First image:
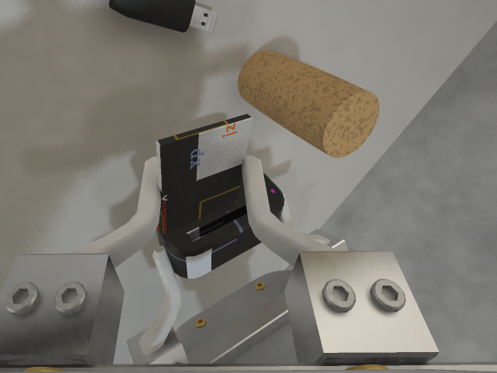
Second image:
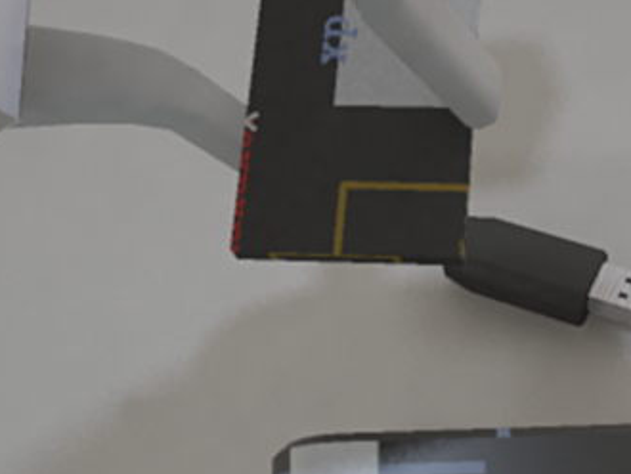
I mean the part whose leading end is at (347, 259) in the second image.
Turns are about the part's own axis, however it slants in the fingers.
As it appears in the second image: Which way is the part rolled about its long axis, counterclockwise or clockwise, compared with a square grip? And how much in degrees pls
Clockwise, 29°
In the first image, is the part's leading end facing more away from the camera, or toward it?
Away
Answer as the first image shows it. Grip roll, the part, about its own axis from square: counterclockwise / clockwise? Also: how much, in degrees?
Counterclockwise, 29°
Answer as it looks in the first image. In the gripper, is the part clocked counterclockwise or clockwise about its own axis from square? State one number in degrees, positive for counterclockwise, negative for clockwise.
29
